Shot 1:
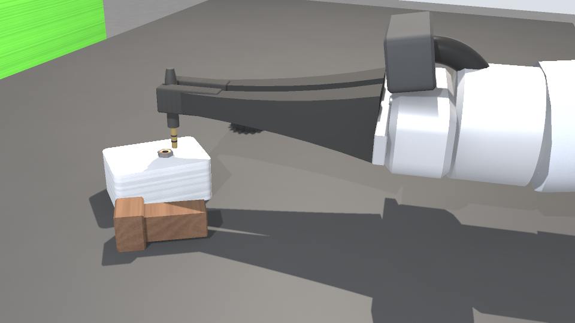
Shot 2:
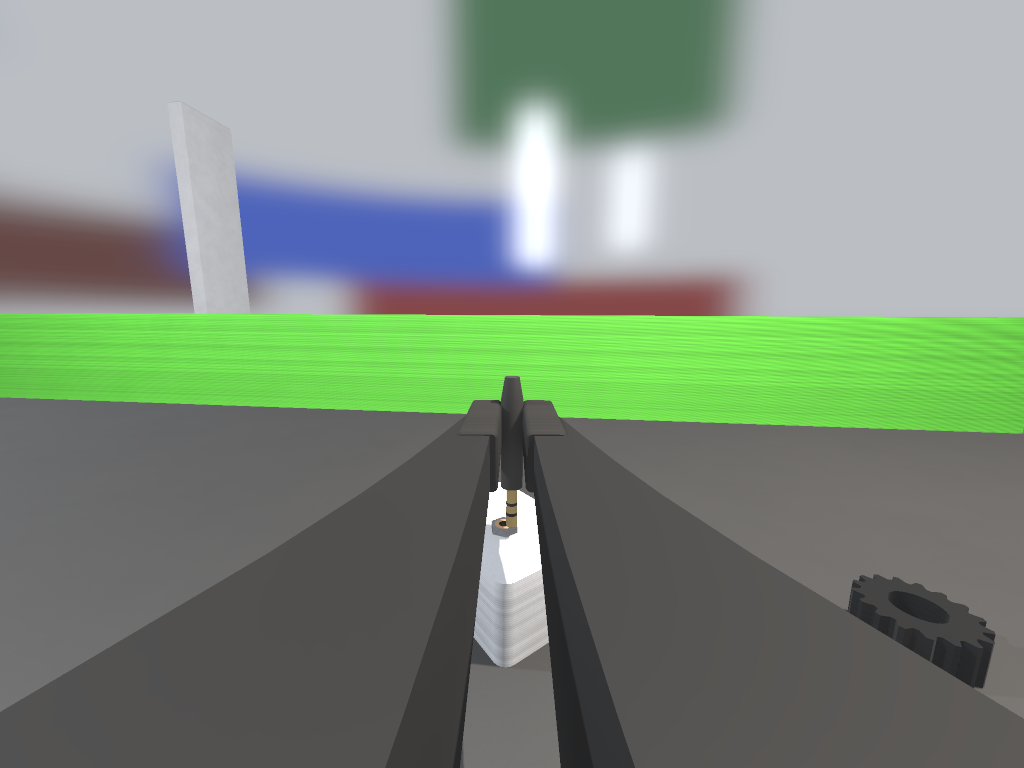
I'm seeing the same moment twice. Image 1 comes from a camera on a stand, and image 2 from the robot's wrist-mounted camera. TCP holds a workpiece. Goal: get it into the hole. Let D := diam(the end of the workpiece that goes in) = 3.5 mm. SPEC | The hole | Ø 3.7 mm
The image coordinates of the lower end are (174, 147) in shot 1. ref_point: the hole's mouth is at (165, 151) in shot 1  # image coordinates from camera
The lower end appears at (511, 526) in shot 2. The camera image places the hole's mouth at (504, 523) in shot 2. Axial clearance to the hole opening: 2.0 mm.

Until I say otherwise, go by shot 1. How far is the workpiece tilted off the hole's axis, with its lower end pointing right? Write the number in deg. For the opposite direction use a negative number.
0
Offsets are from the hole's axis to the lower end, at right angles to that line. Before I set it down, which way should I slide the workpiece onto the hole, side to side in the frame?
Left
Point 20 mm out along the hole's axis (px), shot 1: (163, 120)
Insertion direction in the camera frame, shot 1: [-0.02, 0.91, 0.42]
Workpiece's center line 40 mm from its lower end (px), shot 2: (512, 406)
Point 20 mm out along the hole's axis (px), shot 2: (504, 467)
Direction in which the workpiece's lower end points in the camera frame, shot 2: [0.00, 0.99, 0.17]
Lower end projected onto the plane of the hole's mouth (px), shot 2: (511, 531)
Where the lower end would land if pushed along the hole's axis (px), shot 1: (174, 150)
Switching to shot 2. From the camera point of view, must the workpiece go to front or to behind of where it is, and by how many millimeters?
To behind, 5.1 mm
